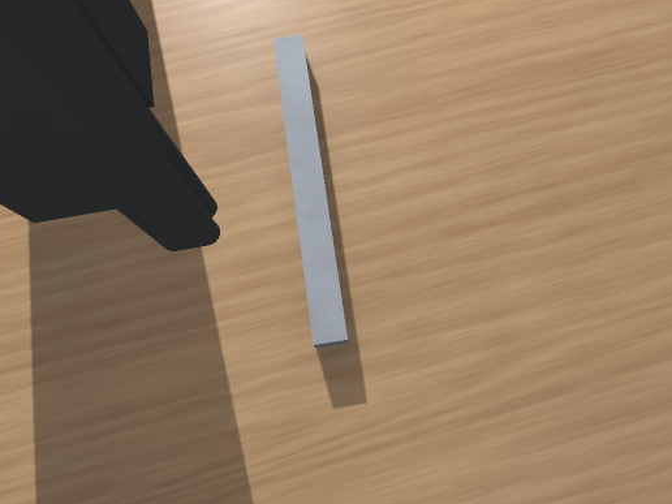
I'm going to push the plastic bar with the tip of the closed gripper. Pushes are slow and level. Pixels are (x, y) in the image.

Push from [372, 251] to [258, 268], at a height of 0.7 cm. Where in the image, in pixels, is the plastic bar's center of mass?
[308, 181]

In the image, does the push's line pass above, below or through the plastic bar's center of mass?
Below it

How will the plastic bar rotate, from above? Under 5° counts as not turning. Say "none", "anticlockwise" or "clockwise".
clockwise
